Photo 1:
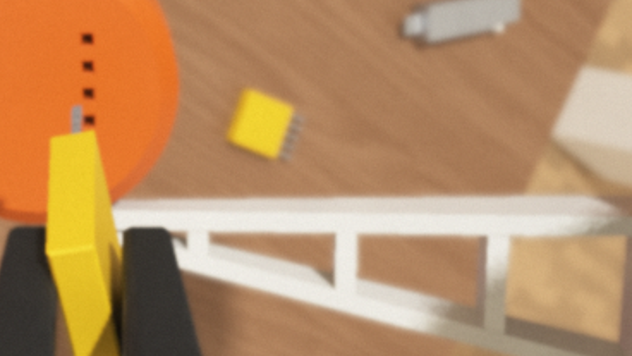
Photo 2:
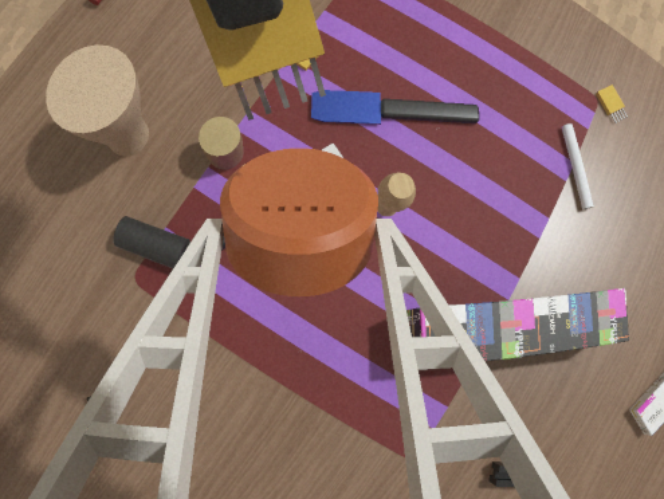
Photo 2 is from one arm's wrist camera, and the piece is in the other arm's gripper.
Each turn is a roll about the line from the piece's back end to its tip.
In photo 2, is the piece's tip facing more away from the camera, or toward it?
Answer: Away
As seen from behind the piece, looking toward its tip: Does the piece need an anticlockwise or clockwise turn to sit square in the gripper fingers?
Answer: Clockwise
